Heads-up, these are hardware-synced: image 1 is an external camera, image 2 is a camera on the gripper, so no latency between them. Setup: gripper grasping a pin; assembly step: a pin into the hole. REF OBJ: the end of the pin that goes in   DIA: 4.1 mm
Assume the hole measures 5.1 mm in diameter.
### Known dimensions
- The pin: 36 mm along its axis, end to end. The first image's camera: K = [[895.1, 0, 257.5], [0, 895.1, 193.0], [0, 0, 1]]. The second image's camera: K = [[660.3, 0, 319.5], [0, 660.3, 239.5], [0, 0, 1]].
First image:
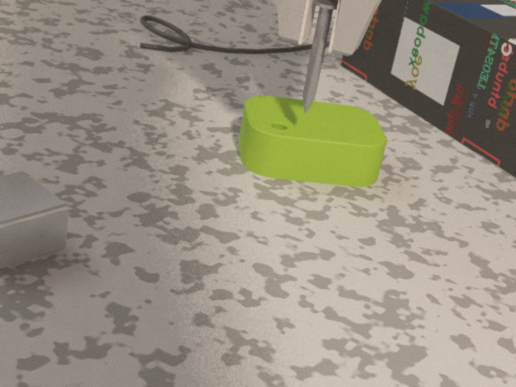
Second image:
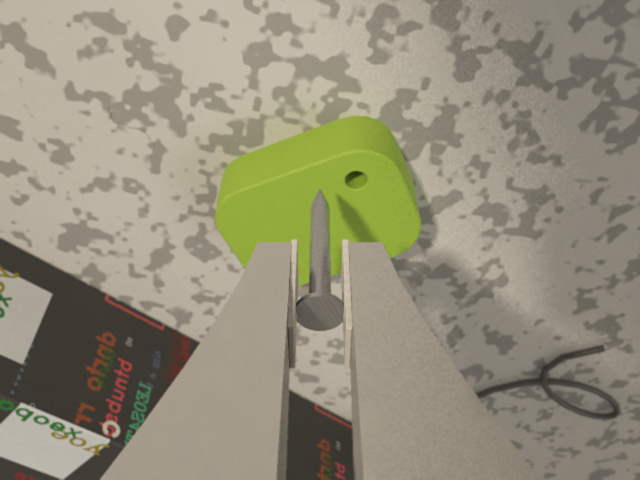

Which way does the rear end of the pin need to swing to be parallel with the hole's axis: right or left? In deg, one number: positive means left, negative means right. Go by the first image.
0
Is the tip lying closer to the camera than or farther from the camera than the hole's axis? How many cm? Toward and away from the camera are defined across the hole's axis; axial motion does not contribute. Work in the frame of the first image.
closer, 0.50 cm
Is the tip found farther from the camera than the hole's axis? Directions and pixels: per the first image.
no
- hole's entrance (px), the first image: [279, 125]
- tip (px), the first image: [305, 113]
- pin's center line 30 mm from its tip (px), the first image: [324, 20]
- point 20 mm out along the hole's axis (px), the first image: [290, 67]
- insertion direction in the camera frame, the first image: [-0.16, 0.88, 0.45]
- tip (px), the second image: [319, 190]
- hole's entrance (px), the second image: [356, 181]
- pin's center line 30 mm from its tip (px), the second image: [319, 290]
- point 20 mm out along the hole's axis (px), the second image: [360, 238]
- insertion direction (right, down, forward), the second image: [0.00, -0.66, 0.75]
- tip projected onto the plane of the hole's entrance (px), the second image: [319, 168]
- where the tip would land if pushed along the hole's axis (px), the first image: [300, 136]
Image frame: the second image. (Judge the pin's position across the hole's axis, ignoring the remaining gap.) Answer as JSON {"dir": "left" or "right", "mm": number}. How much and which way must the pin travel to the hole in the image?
{"dir": "right", "mm": 8.1}
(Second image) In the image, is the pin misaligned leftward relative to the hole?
Yes
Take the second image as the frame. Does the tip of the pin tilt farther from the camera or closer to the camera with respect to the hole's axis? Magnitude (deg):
0°
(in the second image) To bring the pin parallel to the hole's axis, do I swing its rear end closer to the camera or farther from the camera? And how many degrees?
0°
